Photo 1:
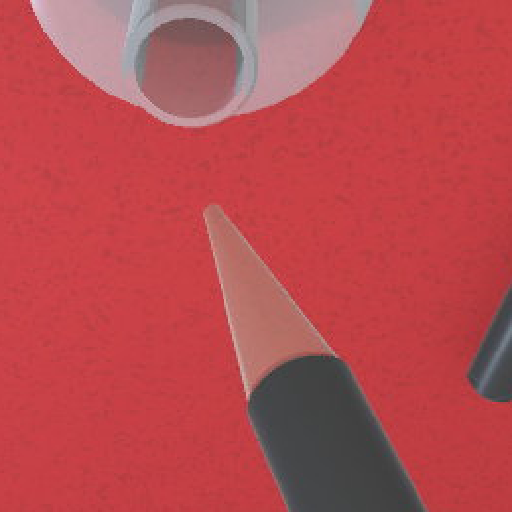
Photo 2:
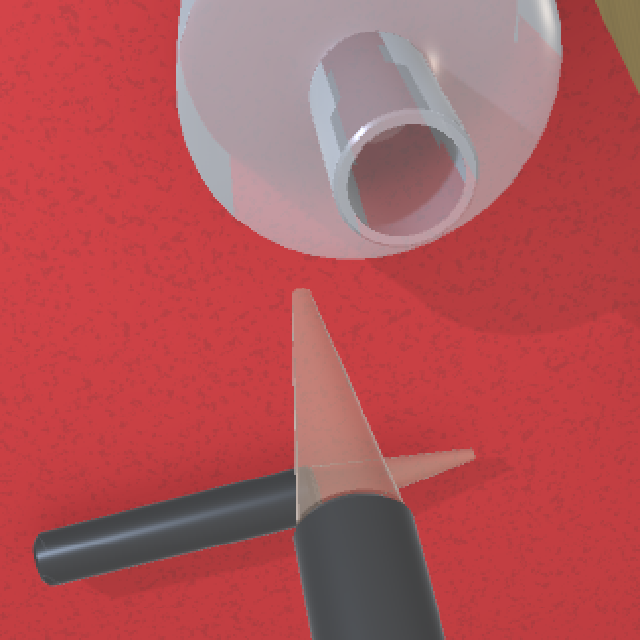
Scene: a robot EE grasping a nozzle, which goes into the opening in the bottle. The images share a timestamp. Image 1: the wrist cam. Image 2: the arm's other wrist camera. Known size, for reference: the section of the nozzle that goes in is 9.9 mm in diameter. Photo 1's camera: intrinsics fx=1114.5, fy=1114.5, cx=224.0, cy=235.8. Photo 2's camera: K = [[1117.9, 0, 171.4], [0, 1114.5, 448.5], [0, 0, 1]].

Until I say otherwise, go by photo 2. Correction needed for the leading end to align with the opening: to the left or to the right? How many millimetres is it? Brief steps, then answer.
Leading end at [301, 294], opening at [406, 182]
Gap along the axis ≈ 6.7 mm
Pushed straight in, it lands at [296, 266]
Its miss has a component of 128.6 px to the left
Scale that way ≈ 9.48 px/mm
Offset = 128.6 / 9.48 = 13.6 mm
Final answer: Right, 13.6 mm

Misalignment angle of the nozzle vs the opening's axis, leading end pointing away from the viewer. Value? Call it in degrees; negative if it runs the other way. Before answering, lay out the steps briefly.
If it were straight, the nozzle would be seen about 28° from end-on
It's seen about 46° from end-on
Its back end leans 46 - 28 = 18° away from the viewer, so its leading end points toward the viewer
Final answer: -18

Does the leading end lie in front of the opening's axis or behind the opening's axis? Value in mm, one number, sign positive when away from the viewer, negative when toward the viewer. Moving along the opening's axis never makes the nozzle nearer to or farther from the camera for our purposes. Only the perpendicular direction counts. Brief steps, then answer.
Photo 2: leading end at [301, 294], opening at [406, 182]
Photo 1: leading end at [211, 210], opening at [189, 69]
Let g be the gap along the axis, d the offset away from photo 2's camera, and s the offset to the right in photo 2
s ≈ -13.6 mm
In photo 2 it looks 6.2 mm out along the axis: 0.41 g + 0.9 d + 0.12 s = 6.2
In photo 1 it looks 3.9 mm across the axis (right is positive): 0.99 d + 0.13 s = 3.9
Solving: g = 6.5 mm, d = 5.7 mm
Final answer: +5.7
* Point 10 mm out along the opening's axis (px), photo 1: [185, 112]
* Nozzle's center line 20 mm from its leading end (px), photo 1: [267, 327]
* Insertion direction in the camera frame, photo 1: [0.02, -0.58, 0.82]
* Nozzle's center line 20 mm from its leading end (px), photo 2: [334, 443]
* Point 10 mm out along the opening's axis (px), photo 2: [422, 220]
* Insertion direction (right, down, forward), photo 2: [0.02, -0.58, 0.82]
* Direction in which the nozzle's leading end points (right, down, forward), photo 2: [-0.09, -0.79, 0.60]
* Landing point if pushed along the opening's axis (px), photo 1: [213, 179]
